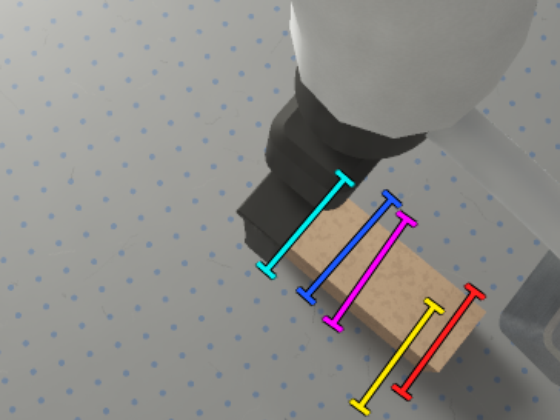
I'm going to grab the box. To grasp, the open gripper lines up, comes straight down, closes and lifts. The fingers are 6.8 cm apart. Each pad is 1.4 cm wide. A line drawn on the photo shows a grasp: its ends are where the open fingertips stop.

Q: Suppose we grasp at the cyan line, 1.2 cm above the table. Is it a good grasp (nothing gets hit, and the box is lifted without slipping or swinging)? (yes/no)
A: yes
